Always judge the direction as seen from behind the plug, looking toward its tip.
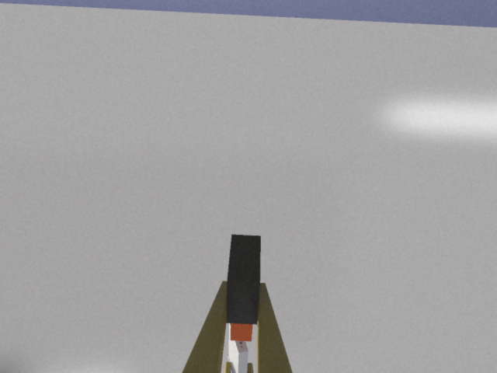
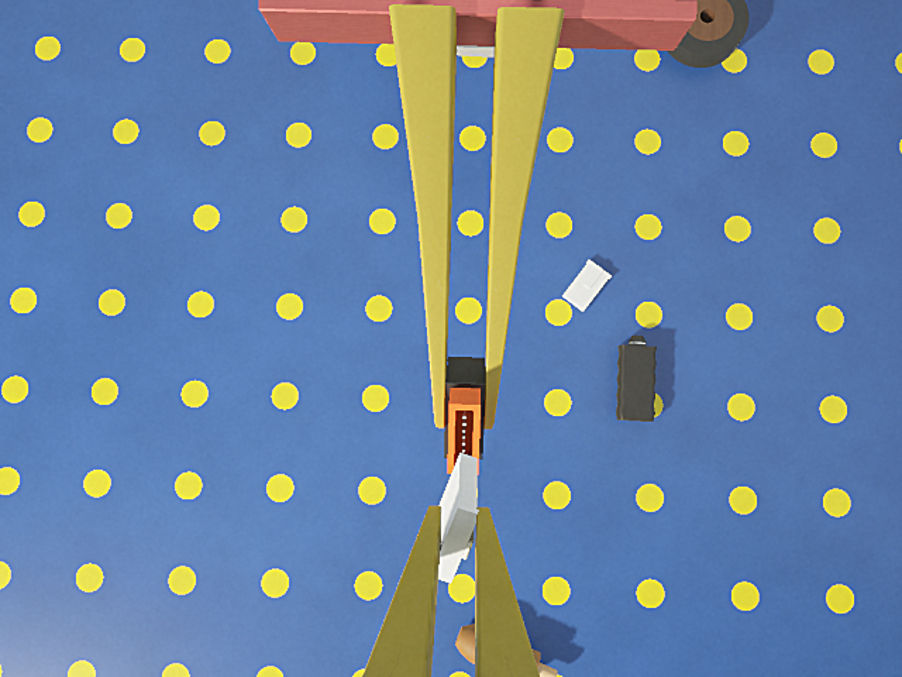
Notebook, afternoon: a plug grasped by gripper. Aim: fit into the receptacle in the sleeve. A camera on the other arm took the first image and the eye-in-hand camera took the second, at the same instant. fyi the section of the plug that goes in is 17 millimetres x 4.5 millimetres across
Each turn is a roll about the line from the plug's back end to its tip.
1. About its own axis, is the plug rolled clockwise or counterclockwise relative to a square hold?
Clockwise
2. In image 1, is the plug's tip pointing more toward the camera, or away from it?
Toward
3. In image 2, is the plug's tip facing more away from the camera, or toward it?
Away
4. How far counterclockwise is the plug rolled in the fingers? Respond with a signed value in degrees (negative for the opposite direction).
-18
